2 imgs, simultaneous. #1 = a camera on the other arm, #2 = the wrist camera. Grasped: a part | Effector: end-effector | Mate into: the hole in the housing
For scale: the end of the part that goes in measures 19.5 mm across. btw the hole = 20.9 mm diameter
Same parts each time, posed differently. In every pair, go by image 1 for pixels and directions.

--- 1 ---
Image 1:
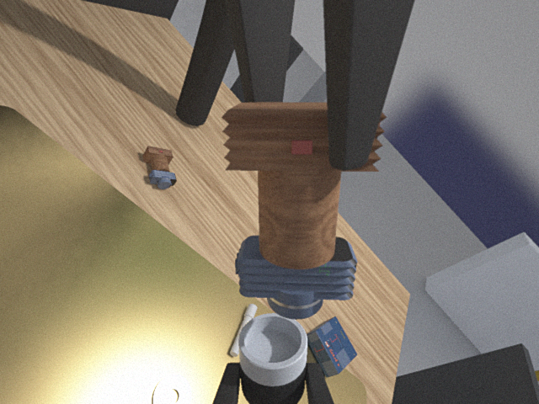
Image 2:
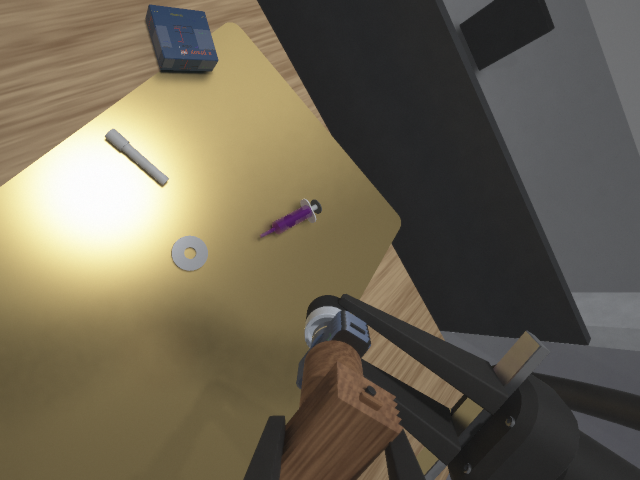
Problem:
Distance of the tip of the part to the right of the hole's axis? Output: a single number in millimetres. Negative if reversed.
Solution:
7.6
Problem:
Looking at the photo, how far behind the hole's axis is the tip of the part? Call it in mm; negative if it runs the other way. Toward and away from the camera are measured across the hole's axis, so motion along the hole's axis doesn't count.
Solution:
2.4
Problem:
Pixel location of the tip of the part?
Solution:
(294, 299)
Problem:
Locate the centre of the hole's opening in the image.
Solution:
(272, 337)
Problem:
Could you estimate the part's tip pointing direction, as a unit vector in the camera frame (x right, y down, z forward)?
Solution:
[0.01, 0.92, 0.39]

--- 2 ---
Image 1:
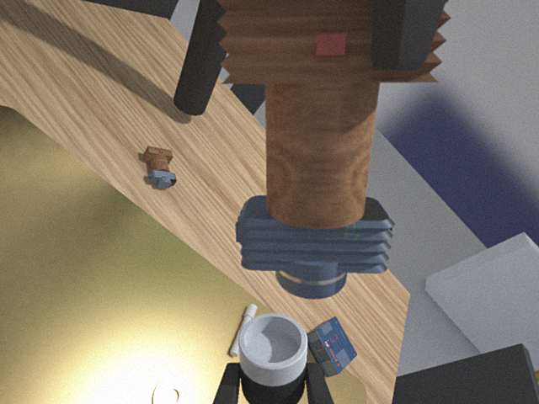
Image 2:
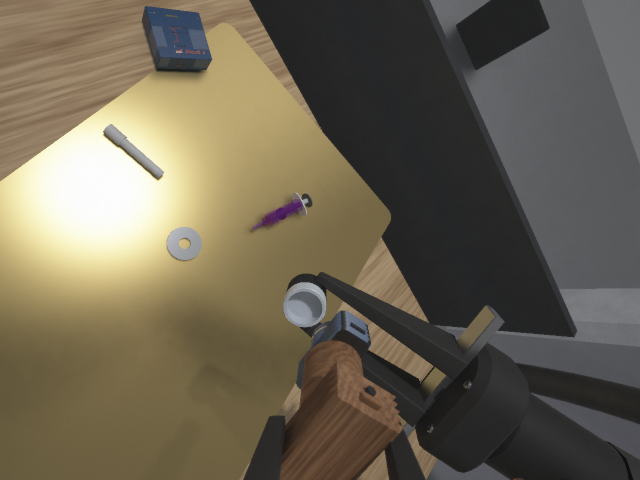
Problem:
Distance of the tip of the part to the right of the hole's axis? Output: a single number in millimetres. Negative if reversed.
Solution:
11.3
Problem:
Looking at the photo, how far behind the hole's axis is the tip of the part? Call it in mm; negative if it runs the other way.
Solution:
-11.6
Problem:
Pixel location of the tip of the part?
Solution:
(310, 276)
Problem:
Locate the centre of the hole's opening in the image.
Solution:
(272, 337)
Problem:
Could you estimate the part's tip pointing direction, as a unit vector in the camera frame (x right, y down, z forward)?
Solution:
[0.01, 0.92, 0.39]

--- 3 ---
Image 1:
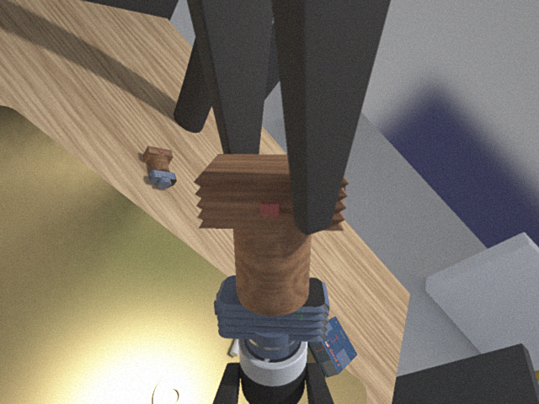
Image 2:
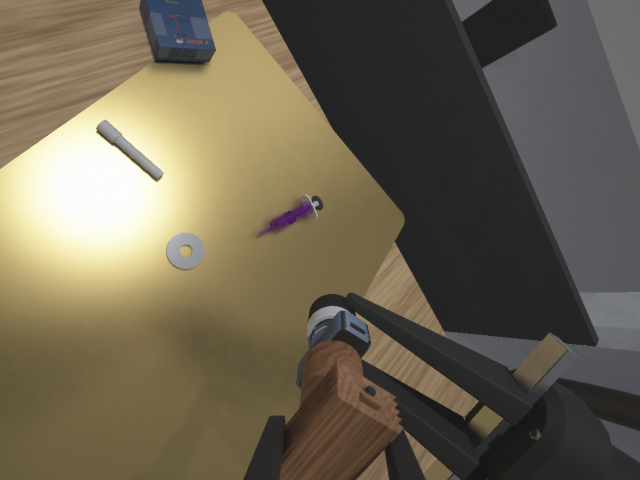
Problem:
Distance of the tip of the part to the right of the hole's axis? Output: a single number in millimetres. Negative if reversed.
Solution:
0.0
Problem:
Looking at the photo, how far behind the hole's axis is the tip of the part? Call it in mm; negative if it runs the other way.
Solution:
0.0
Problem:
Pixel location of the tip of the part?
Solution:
(272, 337)
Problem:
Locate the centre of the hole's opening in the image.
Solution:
(272, 337)
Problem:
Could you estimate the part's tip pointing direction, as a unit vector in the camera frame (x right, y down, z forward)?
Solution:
[0.01, 0.92, 0.39]

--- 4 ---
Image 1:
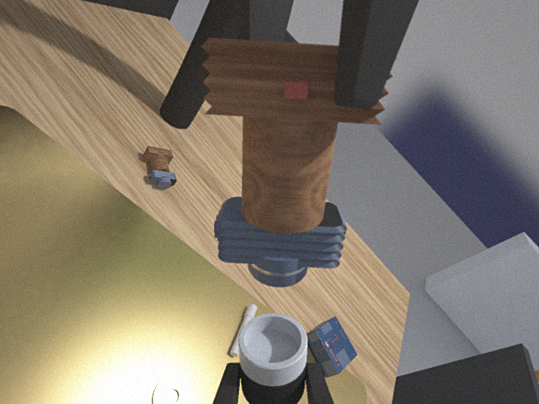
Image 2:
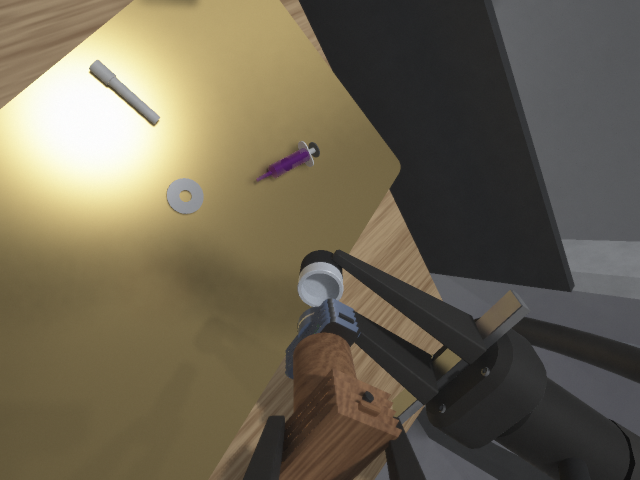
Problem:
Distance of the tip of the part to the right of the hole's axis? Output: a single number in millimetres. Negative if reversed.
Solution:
1.6
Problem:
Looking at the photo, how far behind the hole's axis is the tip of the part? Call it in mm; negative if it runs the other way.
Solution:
0.9
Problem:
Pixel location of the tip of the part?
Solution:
(277, 267)
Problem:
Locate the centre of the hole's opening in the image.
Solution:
(272, 337)
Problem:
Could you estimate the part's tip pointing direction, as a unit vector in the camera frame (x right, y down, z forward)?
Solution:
[-0.05, 0.88, 0.46]
